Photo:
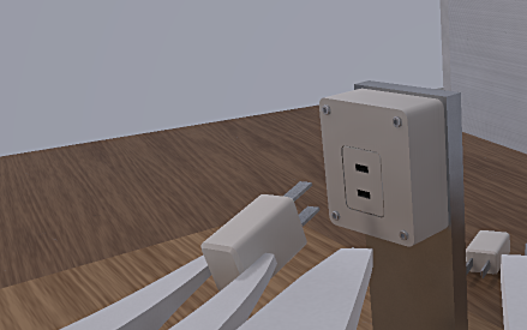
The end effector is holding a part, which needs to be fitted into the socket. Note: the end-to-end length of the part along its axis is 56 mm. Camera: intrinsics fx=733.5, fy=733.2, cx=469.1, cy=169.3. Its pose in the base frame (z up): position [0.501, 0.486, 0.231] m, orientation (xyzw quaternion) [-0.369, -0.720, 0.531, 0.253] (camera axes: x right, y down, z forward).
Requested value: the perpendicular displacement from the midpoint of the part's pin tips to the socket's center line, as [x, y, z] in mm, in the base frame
[0.0, 1.5, -2.1]
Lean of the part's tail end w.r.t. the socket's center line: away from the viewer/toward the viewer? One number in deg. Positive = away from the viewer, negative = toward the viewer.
-5
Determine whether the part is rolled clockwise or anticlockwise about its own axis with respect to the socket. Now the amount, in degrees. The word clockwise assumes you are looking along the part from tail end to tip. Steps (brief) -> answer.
Across its tip, its midline runs from (306, 181) to (315, 209)
Matched to the socket, that would run from (306, 181) to (314, 209)
So it's rolled about 1° anticlockwise
=> Anticlockwise, 1°
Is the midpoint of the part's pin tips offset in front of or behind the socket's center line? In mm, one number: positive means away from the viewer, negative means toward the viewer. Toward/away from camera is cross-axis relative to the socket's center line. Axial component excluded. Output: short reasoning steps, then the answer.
Tip at (310, 195), socket at (362, 181)
Gap along the axis ≈ 30.4 mm
Pushed straight in, it lands at (360, 176)
Its miss has a component of 0.7 px away from the viewer
Scale that way ≈ 1.42 px/mm
Offset = 0.7 / 1.42 = 0.5 mm
=> 0.5
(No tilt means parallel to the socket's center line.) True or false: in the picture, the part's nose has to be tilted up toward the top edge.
False
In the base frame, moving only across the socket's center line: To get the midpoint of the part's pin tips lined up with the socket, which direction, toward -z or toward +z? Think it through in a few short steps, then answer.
Move toward the bottom of the picture ≈ 2.5 mm, along [0.00, 0.42, -0.91]
Move away from the viewer ≈ -0.5 mm, along [0.00, -0.91, -0.42]
z: 2.5 × -0.91 + -0.5 × -0.42 = -2.1 mm
=> -z
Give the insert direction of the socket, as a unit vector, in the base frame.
[-1.00, 0.00, 0.00]
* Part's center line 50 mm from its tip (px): (235, 263)
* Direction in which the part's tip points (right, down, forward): [0.41, -0.49, 0.76]
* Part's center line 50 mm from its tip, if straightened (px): (211, 232)
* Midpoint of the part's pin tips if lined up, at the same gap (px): (313, 200)
